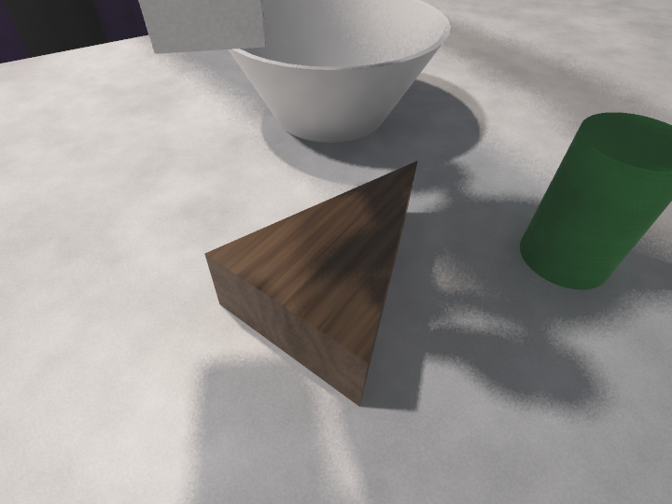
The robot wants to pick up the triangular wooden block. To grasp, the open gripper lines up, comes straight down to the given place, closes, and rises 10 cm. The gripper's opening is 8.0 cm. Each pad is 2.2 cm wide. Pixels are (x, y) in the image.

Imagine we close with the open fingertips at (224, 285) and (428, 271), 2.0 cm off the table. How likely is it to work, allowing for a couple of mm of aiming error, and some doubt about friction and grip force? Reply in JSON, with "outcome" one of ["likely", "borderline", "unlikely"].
{"outcome": "unlikely"}
